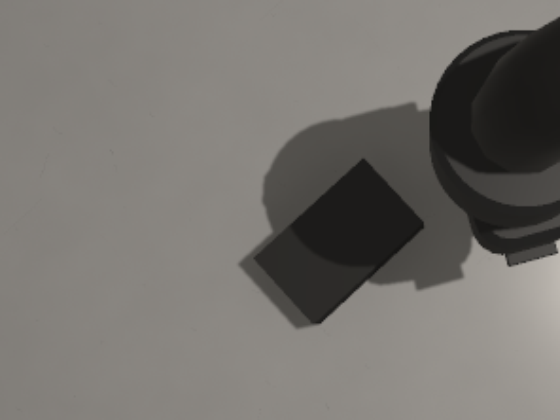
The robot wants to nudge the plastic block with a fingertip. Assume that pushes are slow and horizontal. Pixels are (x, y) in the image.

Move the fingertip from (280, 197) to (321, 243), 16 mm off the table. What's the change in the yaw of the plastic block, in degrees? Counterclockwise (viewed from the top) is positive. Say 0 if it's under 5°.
19
